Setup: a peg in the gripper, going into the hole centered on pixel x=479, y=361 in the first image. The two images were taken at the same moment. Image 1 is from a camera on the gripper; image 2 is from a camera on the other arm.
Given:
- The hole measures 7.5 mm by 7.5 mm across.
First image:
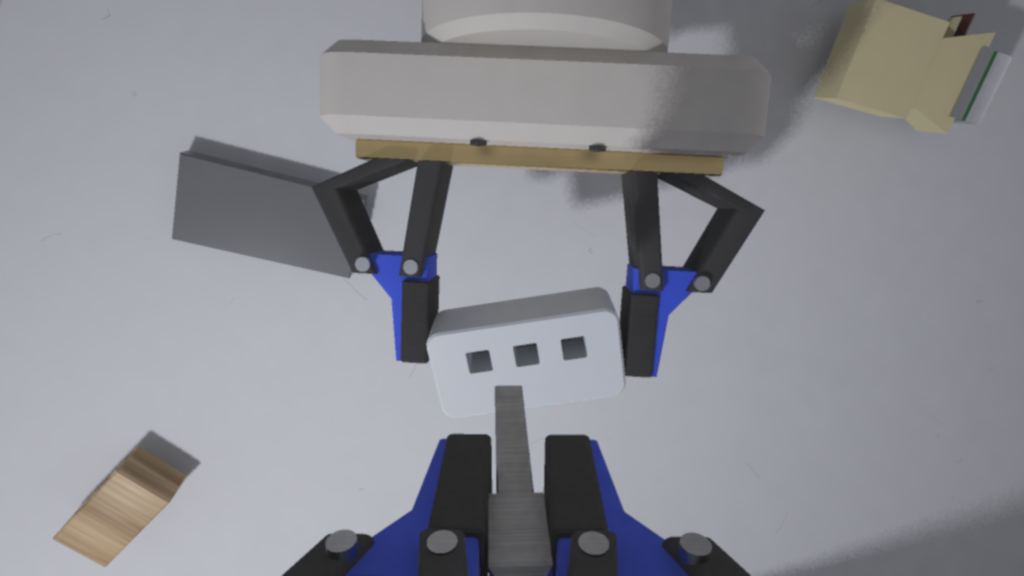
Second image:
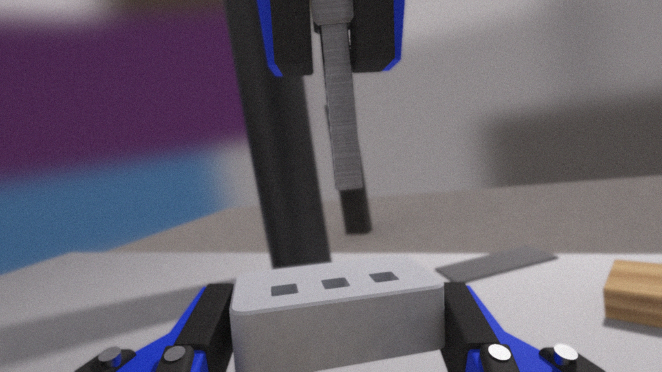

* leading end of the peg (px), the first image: [508, 397]
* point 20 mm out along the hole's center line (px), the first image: [474, 396]
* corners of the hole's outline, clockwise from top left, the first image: [465, 352], [489, 349], [493, 370], [469, 374]
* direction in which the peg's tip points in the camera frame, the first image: [-0.04, -0.33, 0.94]
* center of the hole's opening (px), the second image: [383, 276]
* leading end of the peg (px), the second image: [348, 187]
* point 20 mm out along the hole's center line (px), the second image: [380, 211]
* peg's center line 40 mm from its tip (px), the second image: [334, 36]
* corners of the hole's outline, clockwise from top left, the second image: [367, 274], [391, 271], [400, 279], [375, 282]
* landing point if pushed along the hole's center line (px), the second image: [353, 285]
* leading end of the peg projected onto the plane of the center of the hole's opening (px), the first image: [509, 348]
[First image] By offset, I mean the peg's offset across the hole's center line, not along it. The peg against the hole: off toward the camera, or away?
toward the camera
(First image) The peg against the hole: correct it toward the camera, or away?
away
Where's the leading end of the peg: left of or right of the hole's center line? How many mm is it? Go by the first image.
right, 9.1 mm
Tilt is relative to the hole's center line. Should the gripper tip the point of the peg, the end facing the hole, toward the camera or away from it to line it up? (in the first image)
Toward the camera
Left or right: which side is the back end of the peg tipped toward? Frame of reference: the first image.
Right
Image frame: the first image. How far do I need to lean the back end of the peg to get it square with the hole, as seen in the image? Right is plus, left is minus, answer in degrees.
-3°
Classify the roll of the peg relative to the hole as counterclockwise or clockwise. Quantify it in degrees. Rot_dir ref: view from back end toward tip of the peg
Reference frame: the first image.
clockwise, 9 degrees
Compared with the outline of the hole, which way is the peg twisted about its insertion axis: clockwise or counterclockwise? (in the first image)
It's twisted clockwise.
